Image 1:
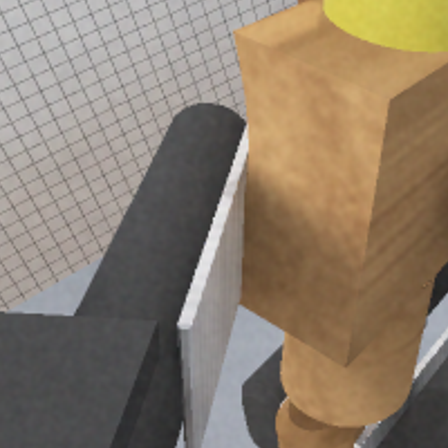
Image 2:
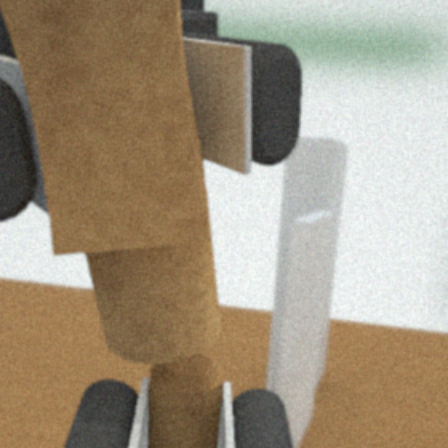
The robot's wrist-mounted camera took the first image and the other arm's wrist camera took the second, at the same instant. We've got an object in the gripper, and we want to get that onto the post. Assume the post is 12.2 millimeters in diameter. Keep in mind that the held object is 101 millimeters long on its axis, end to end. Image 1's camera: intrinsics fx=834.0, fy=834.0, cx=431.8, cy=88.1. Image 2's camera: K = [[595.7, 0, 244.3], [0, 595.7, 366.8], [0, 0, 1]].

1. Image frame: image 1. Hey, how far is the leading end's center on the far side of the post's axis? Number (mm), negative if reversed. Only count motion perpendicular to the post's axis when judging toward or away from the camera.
-1.2
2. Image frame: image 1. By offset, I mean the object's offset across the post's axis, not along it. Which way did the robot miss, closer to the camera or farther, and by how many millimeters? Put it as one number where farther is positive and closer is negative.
-1.2 mm
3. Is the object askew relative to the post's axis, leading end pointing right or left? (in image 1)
Left
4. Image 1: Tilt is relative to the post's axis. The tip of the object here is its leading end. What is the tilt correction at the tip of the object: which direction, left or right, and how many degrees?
Right, 12°
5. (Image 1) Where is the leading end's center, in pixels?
(346, 373)
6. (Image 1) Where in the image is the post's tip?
(317, 406)
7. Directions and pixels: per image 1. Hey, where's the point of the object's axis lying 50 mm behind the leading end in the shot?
(401, 40)
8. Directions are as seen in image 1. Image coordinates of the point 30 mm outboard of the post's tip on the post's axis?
(291, 233)
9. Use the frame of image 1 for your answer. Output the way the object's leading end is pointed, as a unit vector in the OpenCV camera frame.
[-0.16, 0.87, 0.47]
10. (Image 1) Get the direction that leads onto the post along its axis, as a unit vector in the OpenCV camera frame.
[0.04, 0.88, 0.47]
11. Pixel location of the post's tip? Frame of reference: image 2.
(188, 362)
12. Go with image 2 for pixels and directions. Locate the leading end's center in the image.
(163, 331)
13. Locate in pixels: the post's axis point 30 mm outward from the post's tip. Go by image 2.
(200, 172)
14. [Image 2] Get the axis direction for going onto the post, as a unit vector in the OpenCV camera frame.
[-0.10, 0.87, 0.47]
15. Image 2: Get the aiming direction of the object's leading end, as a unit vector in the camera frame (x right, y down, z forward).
[0.06, 0.81, 0.58]
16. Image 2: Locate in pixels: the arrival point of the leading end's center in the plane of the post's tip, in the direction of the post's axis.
(162, 367)
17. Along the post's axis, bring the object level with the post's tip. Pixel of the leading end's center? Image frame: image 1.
(350, 406)
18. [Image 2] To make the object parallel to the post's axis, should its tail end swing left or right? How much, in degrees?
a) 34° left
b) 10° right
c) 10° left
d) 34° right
b
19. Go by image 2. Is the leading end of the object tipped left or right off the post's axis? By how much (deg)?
Right, 10°
